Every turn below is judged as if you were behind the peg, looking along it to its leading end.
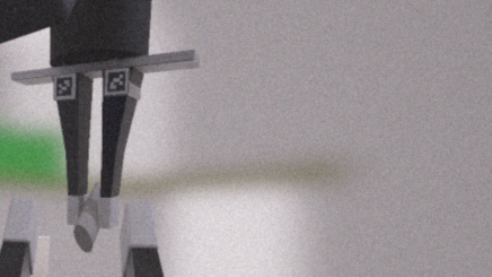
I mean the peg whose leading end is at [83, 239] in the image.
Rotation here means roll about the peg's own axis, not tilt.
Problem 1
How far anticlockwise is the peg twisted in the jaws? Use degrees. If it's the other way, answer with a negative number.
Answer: -15.4
